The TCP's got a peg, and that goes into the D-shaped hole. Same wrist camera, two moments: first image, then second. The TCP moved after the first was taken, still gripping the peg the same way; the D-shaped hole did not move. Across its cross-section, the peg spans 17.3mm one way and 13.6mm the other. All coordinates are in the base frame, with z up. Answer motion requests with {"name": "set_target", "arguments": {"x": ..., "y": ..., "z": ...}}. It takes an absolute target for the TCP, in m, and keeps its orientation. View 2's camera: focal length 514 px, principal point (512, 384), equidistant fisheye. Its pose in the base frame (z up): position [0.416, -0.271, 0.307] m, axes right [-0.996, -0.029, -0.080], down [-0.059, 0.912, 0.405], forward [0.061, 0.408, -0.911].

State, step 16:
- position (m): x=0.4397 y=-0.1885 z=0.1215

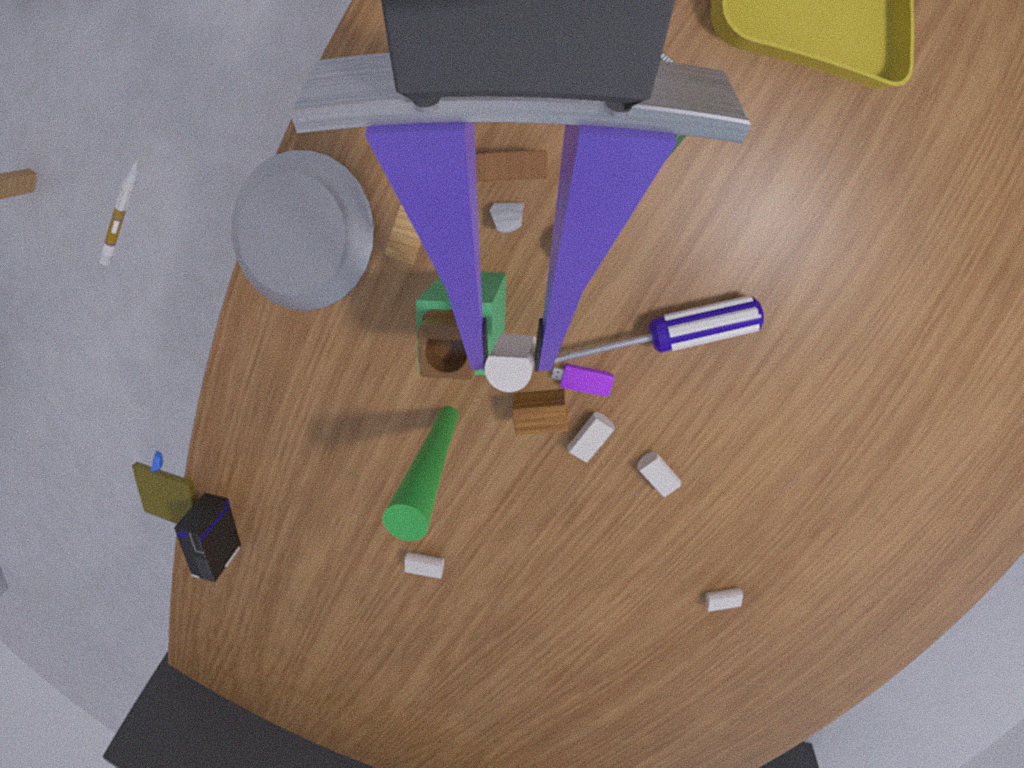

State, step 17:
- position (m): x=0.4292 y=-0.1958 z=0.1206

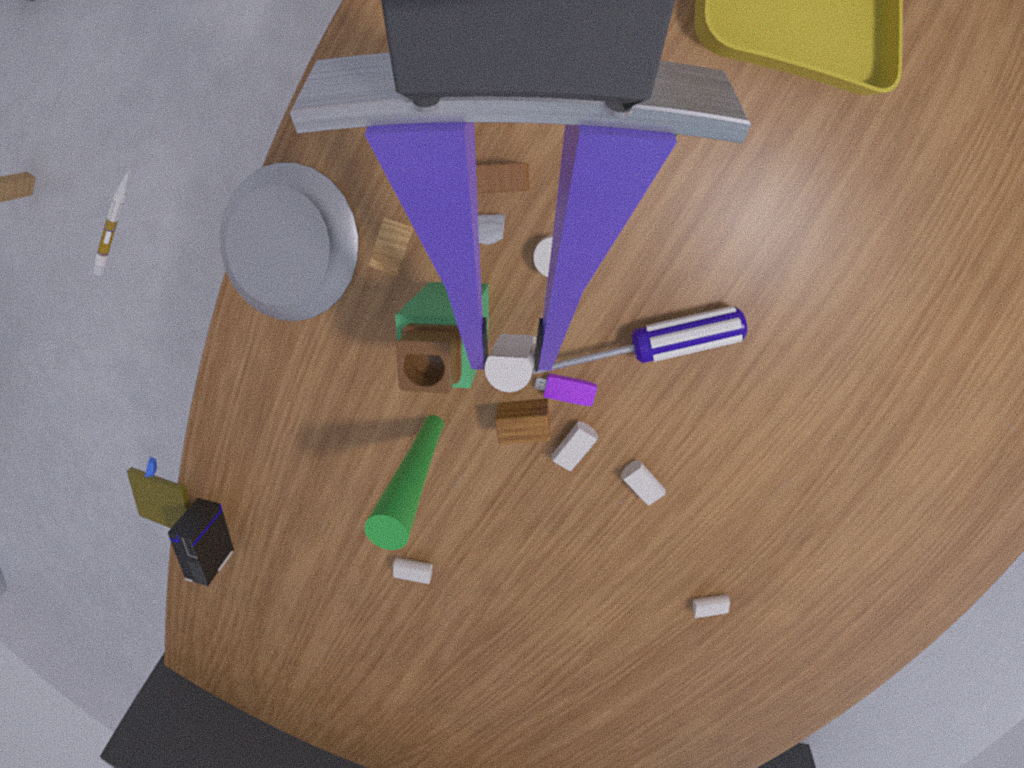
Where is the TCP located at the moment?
x=0.4292 y=-0.1958 z=0.1206
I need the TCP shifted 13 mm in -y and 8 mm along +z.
{"name": "set_target", "arguments": {"x": 0.4292, "y": -0.2088, "z": 0.1286}}
